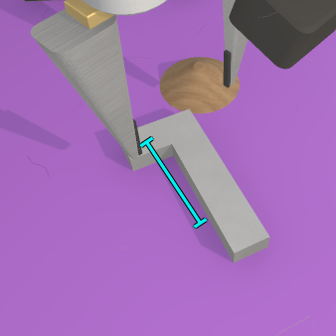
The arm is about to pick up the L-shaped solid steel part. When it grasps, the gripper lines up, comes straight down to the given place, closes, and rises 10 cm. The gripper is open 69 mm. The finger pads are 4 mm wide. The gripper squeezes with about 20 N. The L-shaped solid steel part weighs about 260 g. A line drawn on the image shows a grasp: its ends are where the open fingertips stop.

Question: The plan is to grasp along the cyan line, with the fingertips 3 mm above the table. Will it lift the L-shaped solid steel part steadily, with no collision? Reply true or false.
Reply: false
